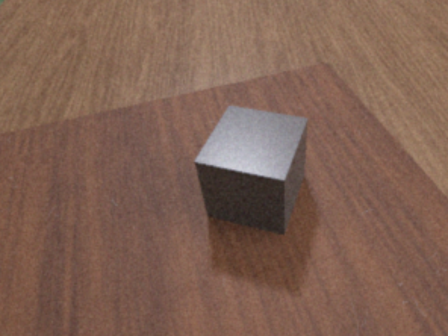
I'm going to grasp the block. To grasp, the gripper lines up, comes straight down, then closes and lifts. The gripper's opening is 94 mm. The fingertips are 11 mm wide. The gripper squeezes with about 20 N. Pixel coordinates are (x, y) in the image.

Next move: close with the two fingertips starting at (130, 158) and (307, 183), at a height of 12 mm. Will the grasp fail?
No
